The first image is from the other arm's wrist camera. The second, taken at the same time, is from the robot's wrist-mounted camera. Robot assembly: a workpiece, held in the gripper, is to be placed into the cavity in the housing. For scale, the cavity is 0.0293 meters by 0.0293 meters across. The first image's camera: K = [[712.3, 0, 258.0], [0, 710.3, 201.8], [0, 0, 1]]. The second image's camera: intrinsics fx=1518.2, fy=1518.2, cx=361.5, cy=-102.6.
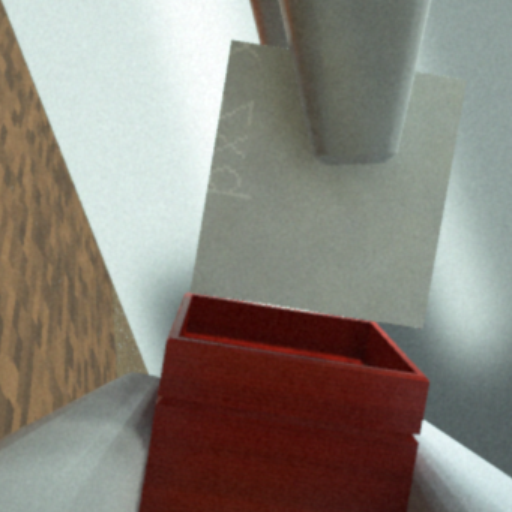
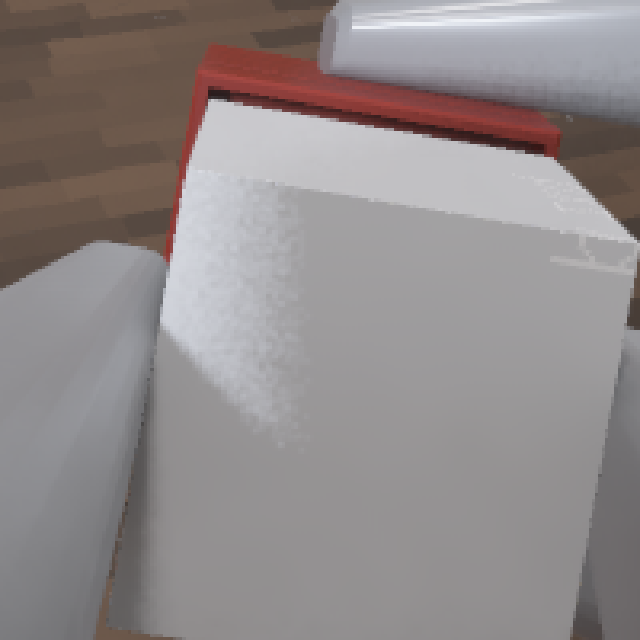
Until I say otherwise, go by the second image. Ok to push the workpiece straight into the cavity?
Yes. It's lined up and straight, so guide it straight in.
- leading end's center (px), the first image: [296, 290]
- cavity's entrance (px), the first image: [289, 328]
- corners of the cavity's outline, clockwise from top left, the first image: [192, 294], [371, 322], [417, 374], [177, 337]
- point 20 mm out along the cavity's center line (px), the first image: [312, 188]
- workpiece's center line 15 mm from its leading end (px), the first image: [314, 185]
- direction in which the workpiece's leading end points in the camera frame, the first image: [-0.16, 0.99, 0.04]
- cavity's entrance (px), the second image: [348, 284]
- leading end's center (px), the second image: [351, 300]
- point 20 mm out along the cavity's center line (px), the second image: [360, 356]
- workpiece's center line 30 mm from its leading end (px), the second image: [374, 431]
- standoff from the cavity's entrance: 5.5 mm
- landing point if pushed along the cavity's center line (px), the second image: [348, 282]
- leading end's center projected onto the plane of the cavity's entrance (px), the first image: [290, 328]
